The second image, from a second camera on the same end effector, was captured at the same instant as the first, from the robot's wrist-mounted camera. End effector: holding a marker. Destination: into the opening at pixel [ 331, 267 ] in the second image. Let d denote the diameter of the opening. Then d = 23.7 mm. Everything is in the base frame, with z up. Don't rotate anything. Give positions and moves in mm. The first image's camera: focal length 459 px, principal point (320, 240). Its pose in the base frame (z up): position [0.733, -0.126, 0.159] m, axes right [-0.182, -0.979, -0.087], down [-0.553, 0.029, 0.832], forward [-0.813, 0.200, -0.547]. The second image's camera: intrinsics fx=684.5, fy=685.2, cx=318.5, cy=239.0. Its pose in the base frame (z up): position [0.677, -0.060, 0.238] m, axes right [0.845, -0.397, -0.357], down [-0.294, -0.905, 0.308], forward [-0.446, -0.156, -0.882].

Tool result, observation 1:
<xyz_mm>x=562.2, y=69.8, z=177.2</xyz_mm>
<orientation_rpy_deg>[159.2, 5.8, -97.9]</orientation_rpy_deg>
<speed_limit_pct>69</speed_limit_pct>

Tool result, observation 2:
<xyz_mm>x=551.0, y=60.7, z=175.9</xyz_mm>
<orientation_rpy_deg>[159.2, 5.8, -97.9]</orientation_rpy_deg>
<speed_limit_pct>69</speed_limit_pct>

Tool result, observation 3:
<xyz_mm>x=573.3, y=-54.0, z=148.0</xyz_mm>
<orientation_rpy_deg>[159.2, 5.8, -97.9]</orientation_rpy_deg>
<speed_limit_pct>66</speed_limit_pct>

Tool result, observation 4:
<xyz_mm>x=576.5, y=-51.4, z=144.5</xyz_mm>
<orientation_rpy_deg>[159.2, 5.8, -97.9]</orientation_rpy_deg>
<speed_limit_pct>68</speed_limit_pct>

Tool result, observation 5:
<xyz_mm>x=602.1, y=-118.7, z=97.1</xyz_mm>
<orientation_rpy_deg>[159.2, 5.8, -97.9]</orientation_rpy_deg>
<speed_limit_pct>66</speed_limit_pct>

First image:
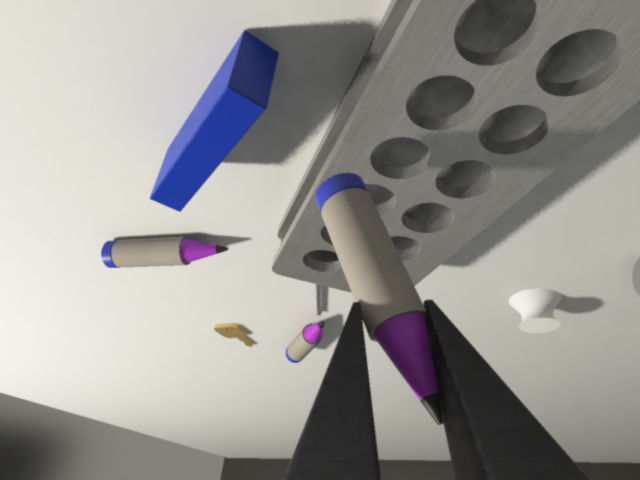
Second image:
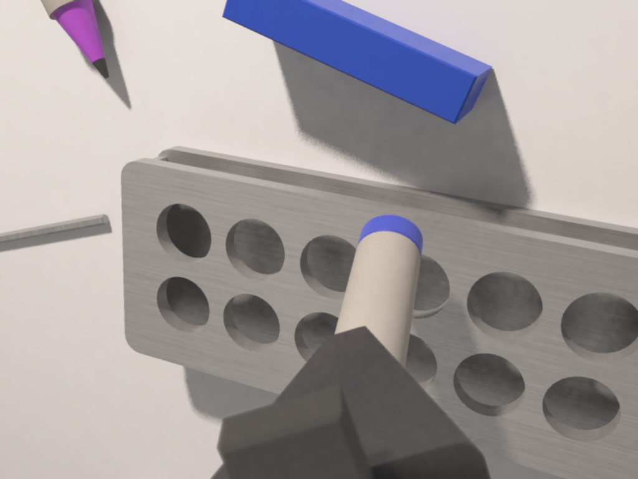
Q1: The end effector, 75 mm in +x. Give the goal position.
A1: x=677.1, y=-118.7, z=97.1

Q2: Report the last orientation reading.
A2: [159.2, 5.8, -97.9]
